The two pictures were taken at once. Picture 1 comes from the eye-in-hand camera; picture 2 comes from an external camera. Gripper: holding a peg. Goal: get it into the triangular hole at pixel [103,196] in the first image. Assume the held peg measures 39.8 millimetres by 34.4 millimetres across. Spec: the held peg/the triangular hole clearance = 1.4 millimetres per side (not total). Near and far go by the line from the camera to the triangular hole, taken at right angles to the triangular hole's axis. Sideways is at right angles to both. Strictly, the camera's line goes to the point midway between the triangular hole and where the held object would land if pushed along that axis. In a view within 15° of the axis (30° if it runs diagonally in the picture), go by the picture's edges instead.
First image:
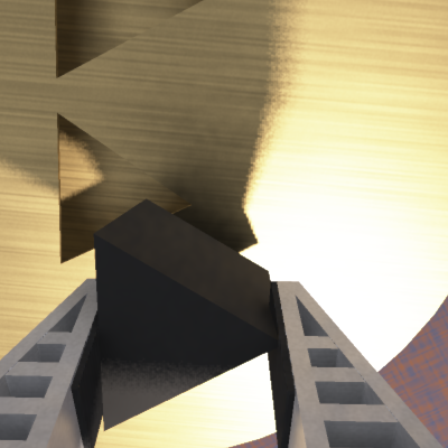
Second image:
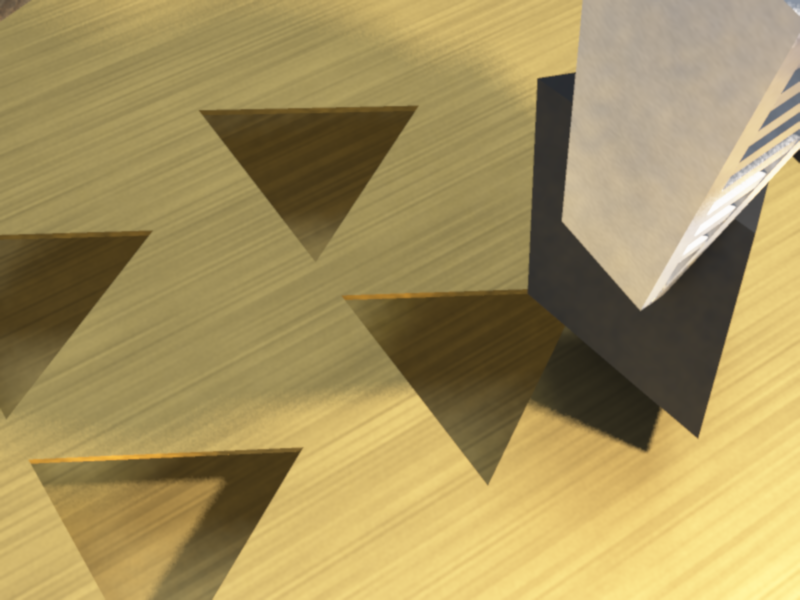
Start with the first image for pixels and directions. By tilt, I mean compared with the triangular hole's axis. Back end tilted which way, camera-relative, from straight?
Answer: Toward the camera.
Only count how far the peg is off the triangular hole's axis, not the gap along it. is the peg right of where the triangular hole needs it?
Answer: yes
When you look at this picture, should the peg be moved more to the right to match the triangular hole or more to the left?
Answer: left
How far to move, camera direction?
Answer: 5.7 mm toward the camera.
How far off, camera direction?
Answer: 5.7 mm too far from the camera.
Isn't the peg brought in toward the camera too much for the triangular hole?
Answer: No
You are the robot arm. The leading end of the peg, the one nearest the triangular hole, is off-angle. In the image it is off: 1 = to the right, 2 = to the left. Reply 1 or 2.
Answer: 1
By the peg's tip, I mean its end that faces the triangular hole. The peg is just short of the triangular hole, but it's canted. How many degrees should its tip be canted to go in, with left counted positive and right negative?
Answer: +5°
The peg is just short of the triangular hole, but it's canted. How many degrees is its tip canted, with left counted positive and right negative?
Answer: -5°
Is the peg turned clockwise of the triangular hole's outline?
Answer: No.
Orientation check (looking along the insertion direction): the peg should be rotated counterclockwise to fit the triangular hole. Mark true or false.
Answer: False
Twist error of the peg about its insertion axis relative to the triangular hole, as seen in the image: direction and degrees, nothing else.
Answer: counterclockwise 5°
